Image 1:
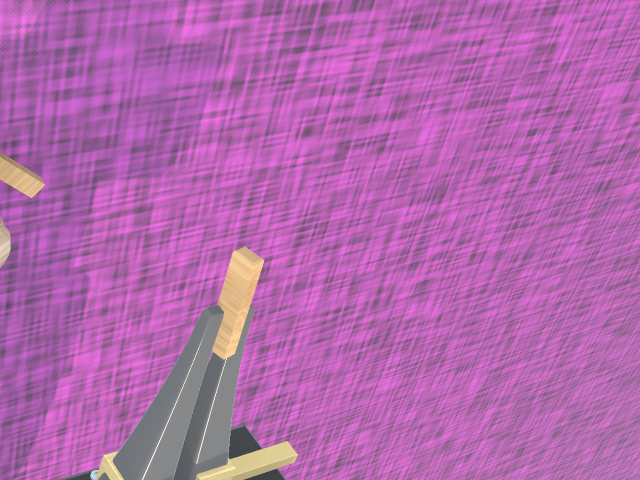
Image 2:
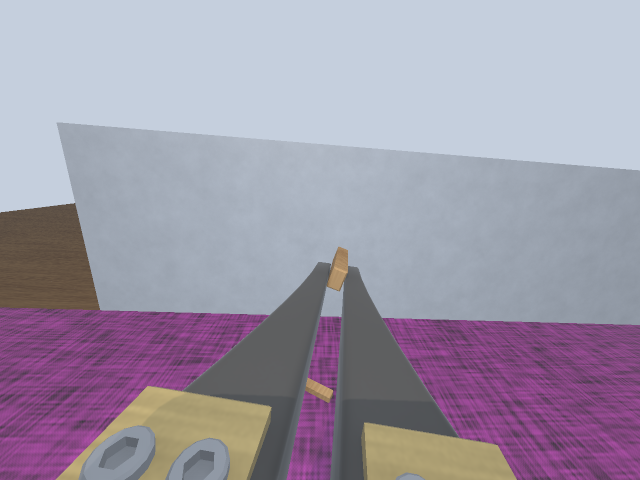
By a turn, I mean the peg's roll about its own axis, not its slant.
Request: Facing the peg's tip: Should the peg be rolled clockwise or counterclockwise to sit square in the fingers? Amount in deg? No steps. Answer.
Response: 14 degrees clockwise
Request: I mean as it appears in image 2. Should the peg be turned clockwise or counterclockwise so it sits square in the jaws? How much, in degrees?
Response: 14 degrees counterclockwise
